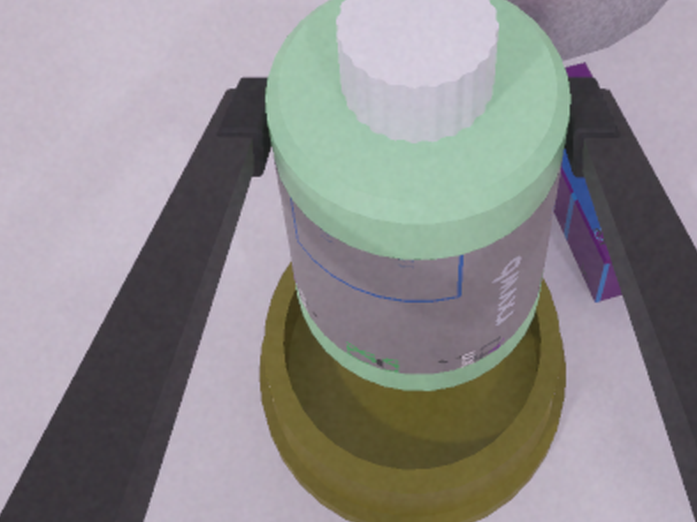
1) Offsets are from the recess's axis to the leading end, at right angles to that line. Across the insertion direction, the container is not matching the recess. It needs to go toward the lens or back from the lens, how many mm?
Toward the lens, 4.8 mm.
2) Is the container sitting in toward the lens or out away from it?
out
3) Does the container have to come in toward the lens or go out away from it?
in
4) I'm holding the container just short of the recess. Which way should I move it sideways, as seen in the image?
Left.
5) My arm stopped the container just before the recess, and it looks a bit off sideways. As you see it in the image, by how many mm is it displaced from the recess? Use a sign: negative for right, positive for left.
-1.2 mm
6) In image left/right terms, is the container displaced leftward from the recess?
No
